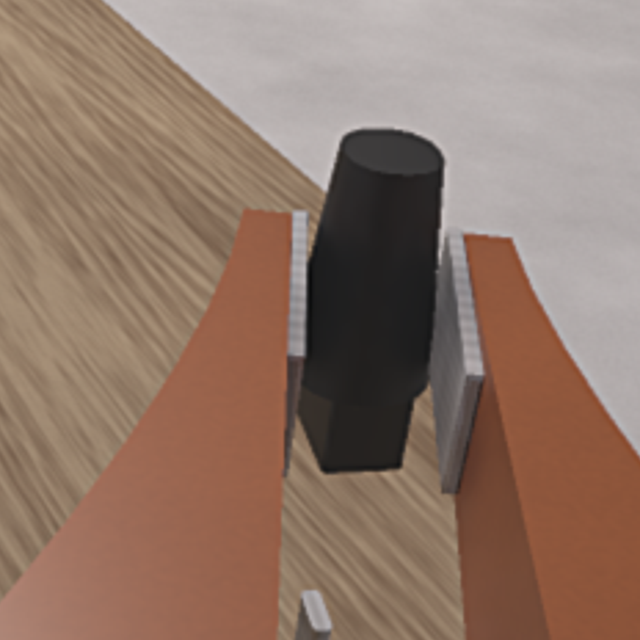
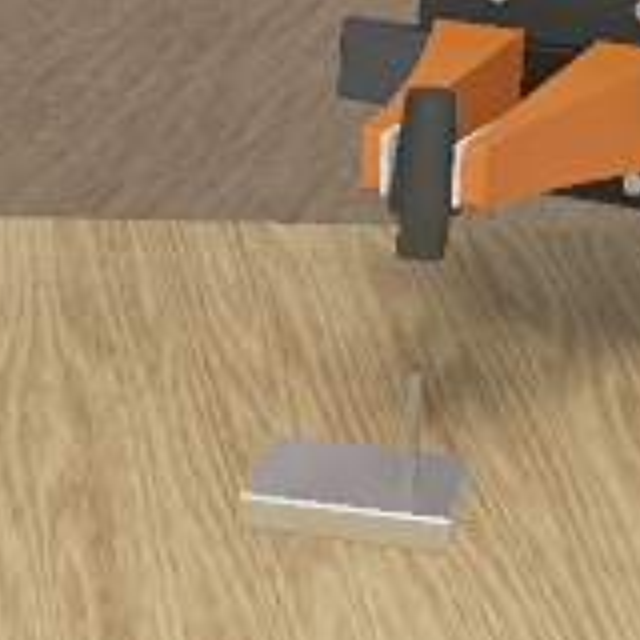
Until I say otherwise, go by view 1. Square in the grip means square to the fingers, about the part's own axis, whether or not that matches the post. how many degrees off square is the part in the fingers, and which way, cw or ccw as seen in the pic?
15° ccw

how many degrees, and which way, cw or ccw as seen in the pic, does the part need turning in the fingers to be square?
15° cw

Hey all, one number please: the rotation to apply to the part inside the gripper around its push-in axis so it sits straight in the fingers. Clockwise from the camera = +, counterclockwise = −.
15°
